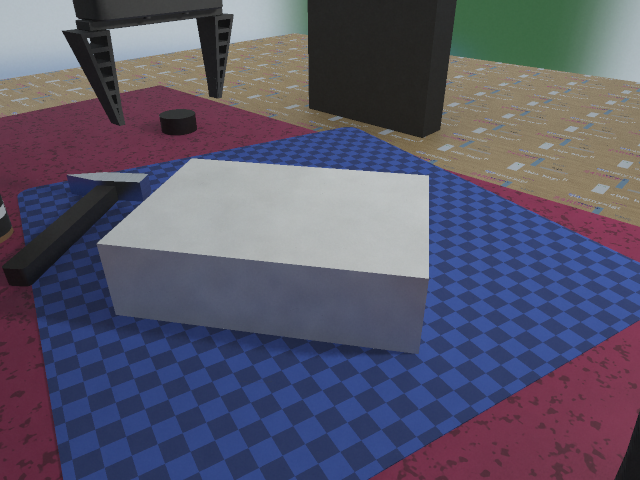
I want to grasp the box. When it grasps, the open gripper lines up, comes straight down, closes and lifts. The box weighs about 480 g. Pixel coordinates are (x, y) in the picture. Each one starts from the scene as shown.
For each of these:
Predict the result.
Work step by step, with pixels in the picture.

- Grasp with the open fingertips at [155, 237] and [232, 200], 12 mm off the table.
Way in: clear.
The fingers overlap it by 48 mm from their tips.
They meet a corner or a slope.
That's too steep for friction to hold.
Answer: It slips out as the fingers close.

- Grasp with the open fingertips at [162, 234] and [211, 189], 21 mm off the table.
Way in: a finger hits the box at [160, 193].
Answer: A finger hits the box on the way in.
